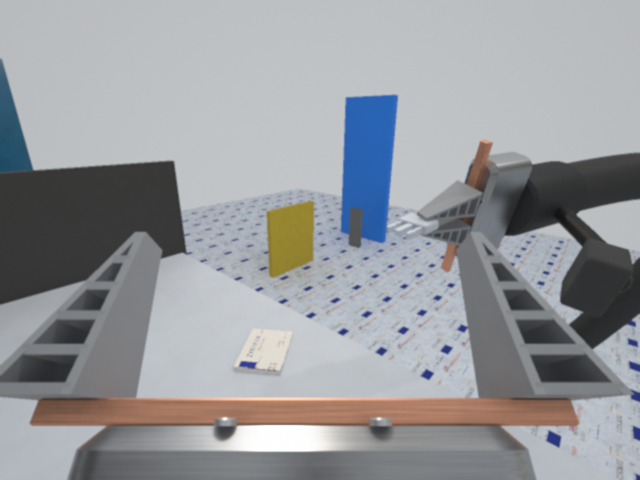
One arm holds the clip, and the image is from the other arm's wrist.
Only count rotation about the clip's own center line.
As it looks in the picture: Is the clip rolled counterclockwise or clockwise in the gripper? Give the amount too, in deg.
12° counterclockwise
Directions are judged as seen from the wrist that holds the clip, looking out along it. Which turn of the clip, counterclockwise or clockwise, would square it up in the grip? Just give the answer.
counterclockwise
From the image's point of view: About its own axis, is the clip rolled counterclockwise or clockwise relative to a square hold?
counterclockwise
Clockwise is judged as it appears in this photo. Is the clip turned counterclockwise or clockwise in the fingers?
counterclockwise
